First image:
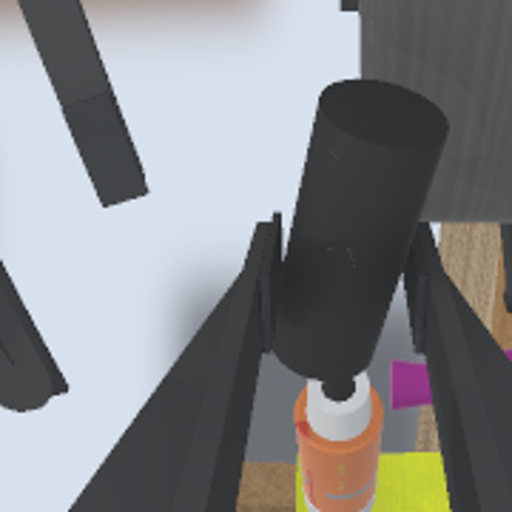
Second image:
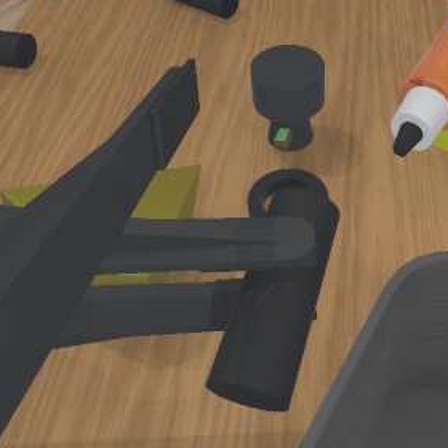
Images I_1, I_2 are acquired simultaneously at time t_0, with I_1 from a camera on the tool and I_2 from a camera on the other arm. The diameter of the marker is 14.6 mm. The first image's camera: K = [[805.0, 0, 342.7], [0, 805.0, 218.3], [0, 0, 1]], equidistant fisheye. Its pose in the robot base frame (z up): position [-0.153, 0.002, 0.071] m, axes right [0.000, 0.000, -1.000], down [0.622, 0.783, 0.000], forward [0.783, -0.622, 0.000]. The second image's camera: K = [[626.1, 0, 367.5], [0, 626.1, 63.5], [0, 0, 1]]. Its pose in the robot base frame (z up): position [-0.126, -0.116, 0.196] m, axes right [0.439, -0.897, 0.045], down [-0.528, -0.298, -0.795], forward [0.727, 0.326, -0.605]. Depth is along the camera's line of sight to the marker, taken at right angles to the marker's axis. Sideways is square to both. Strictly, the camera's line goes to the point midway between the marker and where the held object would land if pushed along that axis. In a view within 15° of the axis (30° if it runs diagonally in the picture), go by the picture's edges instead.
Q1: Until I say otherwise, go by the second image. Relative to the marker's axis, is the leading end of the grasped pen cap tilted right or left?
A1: Left
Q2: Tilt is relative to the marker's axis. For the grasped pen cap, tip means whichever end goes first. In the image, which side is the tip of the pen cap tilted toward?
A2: Left
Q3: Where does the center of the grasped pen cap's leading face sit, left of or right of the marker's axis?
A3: Left
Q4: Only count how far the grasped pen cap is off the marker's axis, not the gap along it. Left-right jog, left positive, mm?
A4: -12 mm
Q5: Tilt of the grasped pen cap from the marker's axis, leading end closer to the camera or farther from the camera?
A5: Closer
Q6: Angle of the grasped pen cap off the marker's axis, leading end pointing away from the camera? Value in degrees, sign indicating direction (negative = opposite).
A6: -6
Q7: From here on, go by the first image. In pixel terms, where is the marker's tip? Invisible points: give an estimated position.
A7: (338, 367)
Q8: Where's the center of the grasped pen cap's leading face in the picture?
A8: (321, 342)
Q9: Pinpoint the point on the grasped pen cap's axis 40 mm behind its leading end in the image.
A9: (378, 133)
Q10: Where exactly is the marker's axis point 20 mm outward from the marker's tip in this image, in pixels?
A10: (337, 316)
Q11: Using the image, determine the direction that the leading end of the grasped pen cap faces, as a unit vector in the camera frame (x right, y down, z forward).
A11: [-0.21, 0.78, 0.59]
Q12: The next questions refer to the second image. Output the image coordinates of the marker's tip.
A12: (399, 150)
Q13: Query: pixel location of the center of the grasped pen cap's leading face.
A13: (306, 206)
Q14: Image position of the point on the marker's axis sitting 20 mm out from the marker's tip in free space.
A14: (367, 200)
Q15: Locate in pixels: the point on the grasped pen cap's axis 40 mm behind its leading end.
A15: (252, 379)
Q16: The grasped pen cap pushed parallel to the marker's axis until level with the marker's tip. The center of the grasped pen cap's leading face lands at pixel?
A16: (362, 129)
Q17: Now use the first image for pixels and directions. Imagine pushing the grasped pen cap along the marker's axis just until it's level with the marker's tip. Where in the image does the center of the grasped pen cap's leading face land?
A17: (325, 420)
